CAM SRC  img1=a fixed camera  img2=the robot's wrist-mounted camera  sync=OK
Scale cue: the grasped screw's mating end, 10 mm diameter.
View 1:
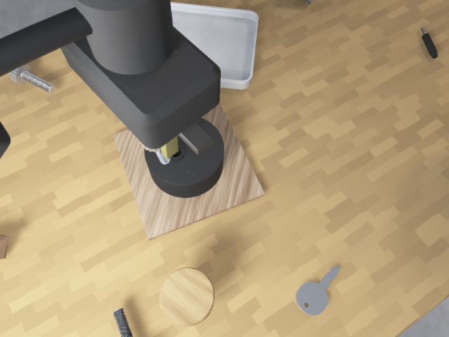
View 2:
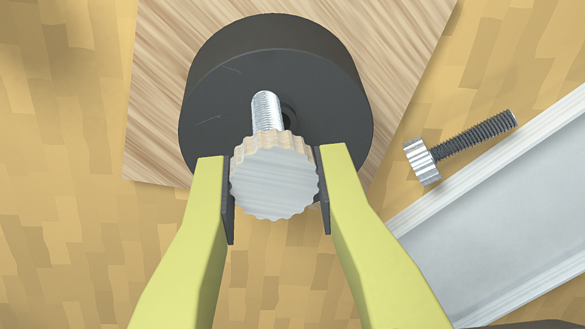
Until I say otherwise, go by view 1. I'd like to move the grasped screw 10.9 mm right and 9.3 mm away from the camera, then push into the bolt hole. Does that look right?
Not yet. Swing the grasped screw's rear end 6° right, pivoting on its tip. Then make that move, and slide it straight in.
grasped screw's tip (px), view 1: [165, 159]
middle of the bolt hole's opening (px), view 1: [175, 152]
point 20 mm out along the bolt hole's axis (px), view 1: [174, 142]
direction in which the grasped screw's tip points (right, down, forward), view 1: [0.07, 0.40, 0.91]
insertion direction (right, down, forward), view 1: [-0.02, 0.43, 0.90]
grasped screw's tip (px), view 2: [265, 102]
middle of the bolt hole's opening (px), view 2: [276, 123]
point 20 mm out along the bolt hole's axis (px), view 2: [279, 154]
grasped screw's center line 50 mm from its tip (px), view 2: [274, 183]
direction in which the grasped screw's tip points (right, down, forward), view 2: [-0.10, -0.53, 0.84]
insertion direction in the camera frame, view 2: [-0.07, -0.61, 0.79]
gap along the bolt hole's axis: 7.8 mm
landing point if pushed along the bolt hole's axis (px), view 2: [264, 91]
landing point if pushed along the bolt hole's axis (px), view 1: [166, 163]
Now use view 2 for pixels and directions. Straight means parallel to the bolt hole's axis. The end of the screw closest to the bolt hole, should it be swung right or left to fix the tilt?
It should be swung right.
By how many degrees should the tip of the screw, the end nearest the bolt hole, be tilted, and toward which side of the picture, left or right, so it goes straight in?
2° to the right
